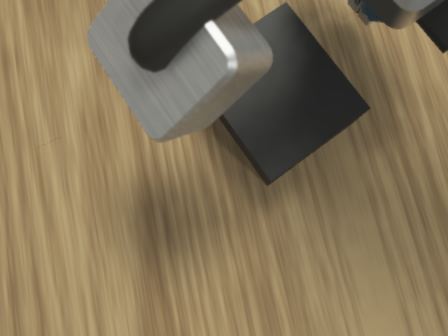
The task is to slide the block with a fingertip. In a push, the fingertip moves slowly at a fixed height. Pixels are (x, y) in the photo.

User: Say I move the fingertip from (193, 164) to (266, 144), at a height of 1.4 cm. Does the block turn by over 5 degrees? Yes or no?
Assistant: Yes
